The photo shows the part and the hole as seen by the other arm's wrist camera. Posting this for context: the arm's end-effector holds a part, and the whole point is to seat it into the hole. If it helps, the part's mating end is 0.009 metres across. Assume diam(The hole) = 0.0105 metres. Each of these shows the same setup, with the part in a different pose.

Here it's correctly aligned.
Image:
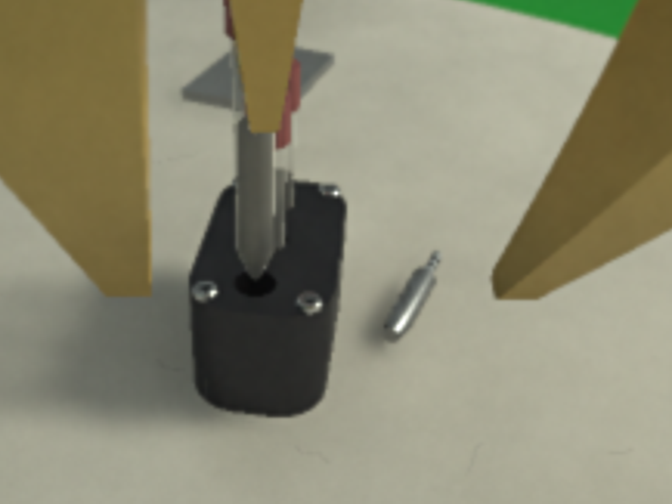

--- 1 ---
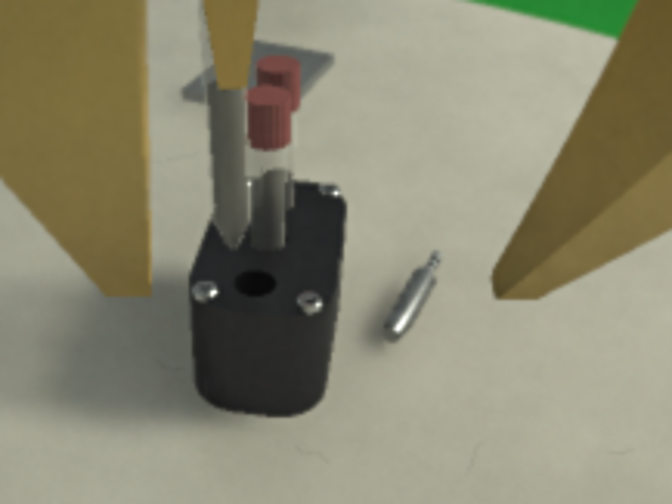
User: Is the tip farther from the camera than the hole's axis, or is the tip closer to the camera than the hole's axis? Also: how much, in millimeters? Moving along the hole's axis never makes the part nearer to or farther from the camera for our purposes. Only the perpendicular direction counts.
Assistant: Farther, 1.1 mm
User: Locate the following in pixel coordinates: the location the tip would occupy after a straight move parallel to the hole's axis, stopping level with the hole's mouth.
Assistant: (233, 280)

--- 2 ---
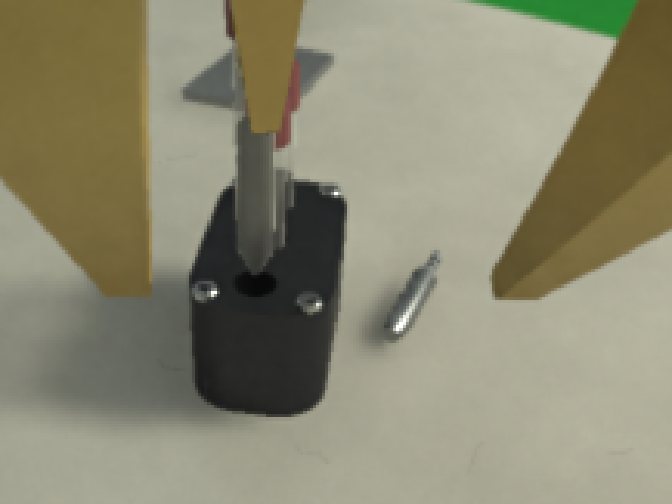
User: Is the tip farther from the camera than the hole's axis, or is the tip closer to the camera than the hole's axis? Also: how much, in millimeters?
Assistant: Farther, 1.7 mm
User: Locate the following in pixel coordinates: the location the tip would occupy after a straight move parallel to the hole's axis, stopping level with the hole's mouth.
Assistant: (255, 278)

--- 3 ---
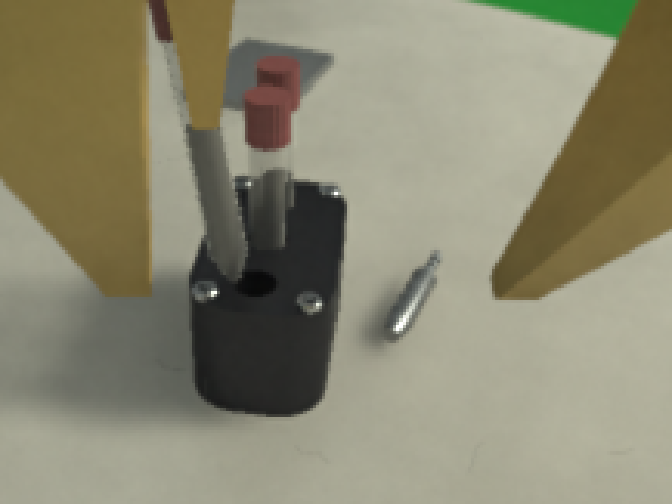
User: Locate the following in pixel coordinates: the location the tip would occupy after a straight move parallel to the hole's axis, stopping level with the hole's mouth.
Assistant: (233, 284)

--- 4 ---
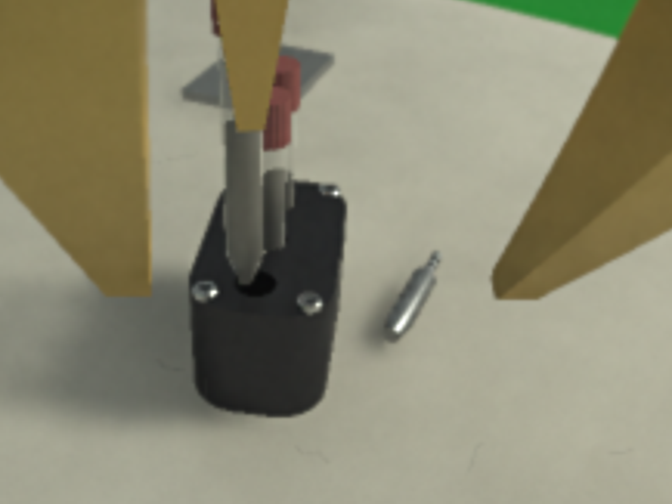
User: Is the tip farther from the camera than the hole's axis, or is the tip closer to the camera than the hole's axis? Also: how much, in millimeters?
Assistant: Closer, 0.3 mm
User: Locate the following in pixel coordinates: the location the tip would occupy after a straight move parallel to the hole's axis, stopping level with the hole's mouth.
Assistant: (245, 284)

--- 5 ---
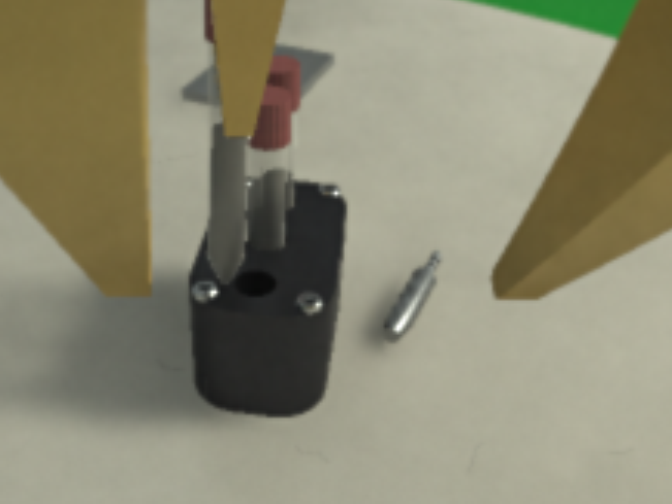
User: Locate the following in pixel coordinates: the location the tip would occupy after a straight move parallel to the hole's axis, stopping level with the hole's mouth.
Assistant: (224, 284)

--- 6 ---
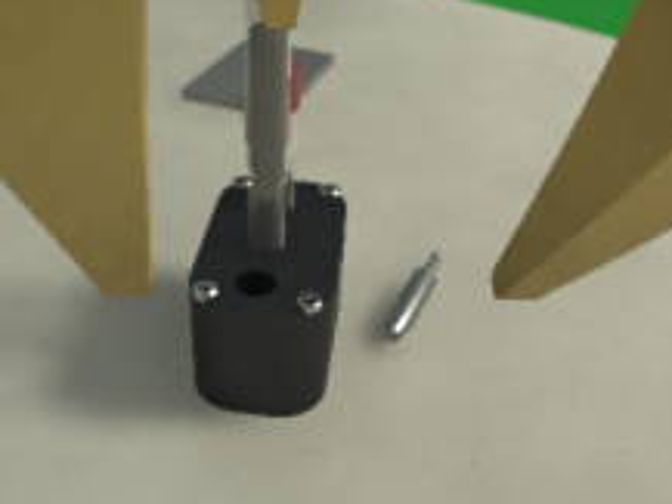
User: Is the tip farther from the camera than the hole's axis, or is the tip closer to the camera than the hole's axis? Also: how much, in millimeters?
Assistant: Closer, 2.5 mm
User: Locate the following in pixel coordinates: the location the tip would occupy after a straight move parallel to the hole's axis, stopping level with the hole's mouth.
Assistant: (266, 289)

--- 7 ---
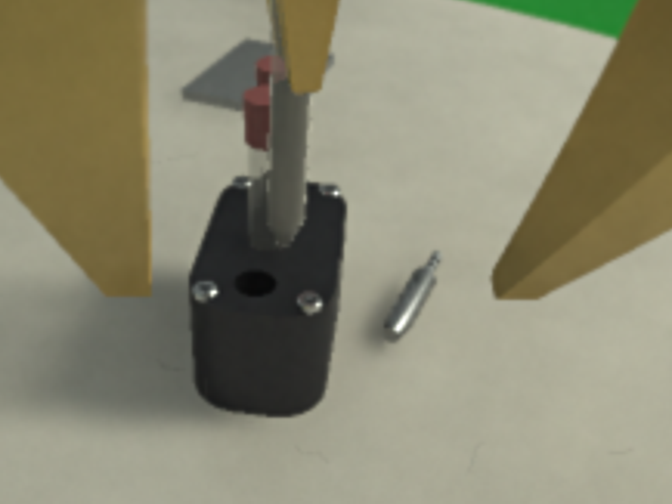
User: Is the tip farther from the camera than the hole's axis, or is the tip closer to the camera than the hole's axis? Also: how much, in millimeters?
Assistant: Farther, 1.1 mm
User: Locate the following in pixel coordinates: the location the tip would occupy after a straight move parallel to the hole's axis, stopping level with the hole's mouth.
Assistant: (282, 281)
